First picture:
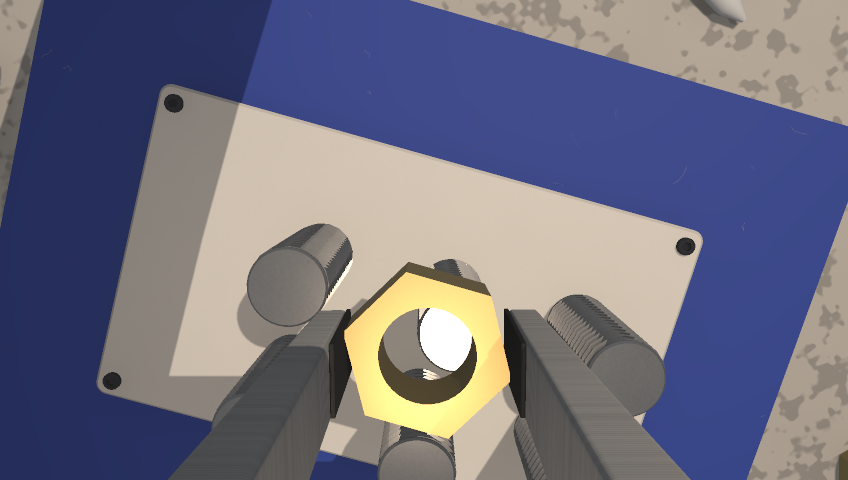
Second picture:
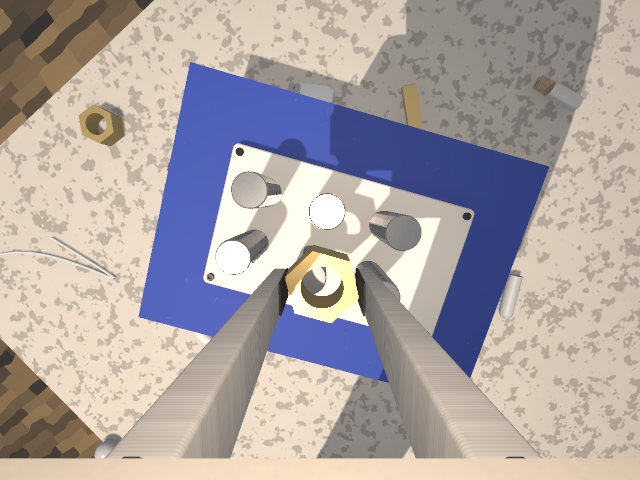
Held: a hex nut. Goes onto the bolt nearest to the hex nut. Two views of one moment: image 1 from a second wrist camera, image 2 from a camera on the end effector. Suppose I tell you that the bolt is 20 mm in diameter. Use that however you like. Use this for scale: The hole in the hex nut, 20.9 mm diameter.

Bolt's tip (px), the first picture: (458, 334)
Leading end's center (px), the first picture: (427, 337)
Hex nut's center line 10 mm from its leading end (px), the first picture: (427, 347)
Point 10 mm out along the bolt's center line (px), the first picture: (460, 346)
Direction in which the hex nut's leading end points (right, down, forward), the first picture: [0.01, -0.10, 0.99]
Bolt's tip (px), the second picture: (308, 278)
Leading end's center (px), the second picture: (321, 277)
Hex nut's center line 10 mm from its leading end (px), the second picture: (322, 283)
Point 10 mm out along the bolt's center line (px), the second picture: (307, 283)
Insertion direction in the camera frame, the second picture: [0.01, -0.14, 0.99]
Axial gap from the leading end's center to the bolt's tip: 1 mm
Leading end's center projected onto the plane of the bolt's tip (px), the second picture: (321, 277)
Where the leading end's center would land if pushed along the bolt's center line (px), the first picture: (427, 336)
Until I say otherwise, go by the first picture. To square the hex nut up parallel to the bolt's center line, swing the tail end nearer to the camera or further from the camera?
Further
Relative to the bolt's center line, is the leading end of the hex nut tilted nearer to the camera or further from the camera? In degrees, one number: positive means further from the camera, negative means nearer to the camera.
+2
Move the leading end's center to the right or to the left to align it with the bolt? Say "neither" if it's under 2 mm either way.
Right
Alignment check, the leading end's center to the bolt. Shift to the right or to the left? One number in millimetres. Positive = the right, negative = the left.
+7
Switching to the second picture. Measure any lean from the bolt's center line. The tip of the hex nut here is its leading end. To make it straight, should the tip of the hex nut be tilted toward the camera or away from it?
The tip should be tilted 2° away from the camera.
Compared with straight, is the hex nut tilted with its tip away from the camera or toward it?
It's tilted with its tip toward the camera.
